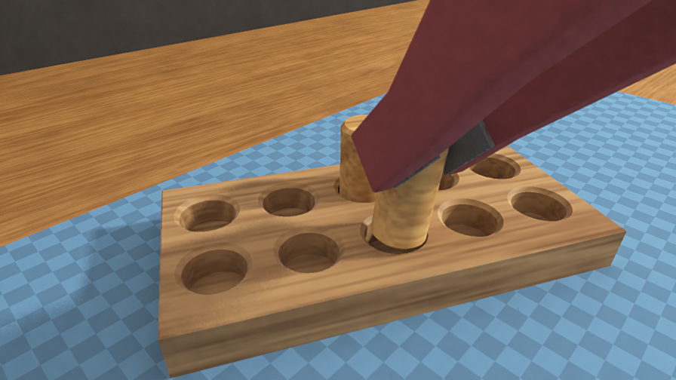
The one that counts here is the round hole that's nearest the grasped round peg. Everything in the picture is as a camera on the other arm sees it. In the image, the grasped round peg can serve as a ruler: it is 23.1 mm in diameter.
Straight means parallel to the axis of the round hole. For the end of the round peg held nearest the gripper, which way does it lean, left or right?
right
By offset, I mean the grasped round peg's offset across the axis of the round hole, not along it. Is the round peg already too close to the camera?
Yes
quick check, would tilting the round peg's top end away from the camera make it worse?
yes
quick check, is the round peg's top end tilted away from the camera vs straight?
yes
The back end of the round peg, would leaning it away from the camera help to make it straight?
No
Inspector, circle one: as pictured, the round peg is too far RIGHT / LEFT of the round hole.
Right
